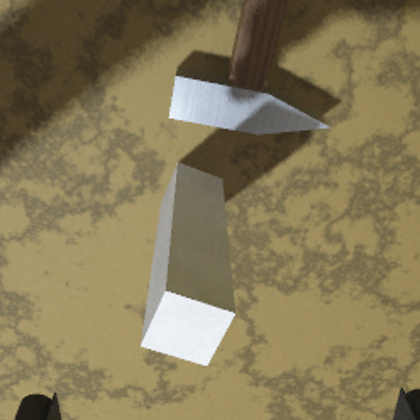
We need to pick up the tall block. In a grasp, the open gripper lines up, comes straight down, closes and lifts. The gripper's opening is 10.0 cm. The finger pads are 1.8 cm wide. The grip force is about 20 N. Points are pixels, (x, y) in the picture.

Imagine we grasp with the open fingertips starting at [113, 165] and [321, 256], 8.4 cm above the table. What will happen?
The fingers miss it, and close on air.
